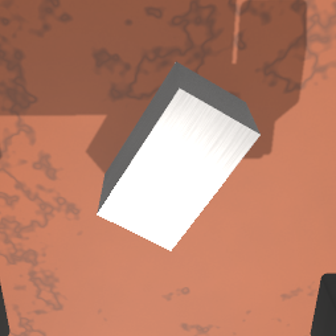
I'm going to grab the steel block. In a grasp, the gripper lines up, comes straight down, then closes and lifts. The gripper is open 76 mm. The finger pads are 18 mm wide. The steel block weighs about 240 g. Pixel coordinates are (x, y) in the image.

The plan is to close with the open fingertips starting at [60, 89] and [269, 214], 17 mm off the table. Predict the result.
It's held firmly, and lifts cleanly.
